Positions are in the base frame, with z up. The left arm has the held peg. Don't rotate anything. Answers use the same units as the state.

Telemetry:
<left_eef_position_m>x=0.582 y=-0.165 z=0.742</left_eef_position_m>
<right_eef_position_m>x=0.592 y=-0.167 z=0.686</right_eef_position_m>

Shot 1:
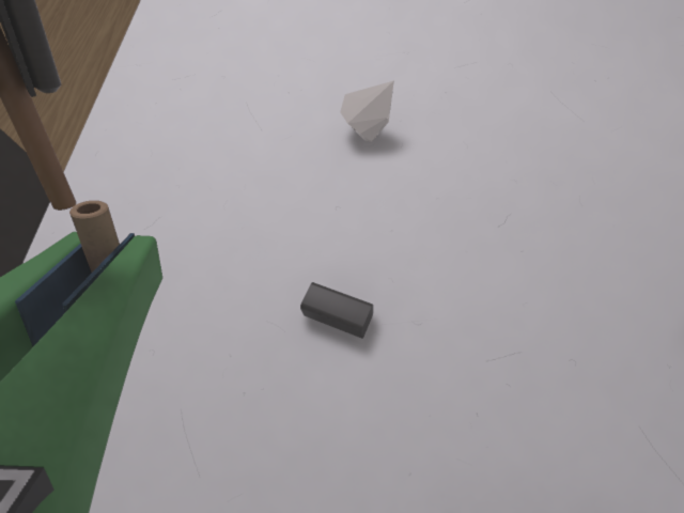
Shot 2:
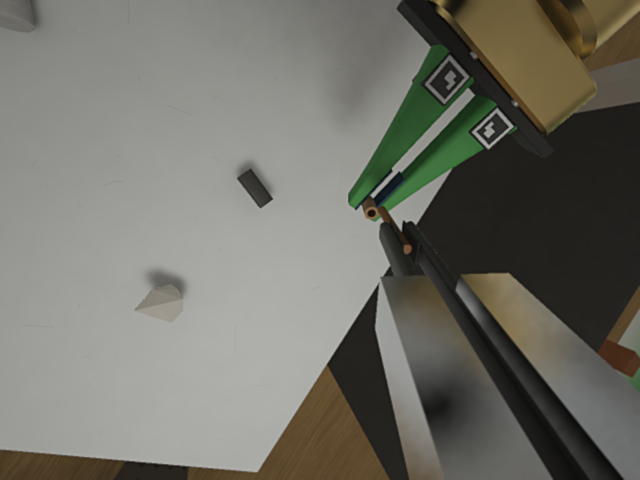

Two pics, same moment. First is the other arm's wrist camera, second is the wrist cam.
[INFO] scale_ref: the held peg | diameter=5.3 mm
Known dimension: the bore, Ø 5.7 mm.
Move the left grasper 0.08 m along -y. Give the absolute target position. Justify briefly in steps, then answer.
Now at x=0.582 y=-0.165 z=0.742
Move by x=0.000 y=-0.080 z=0.000
x: 0.582 + 0.000 = 0.582
y: -0.165 - 0.080 = -0.245
z: 0.742 + 0.000 = 0.742
So: x=0.582 y=-0.245 z=0.742
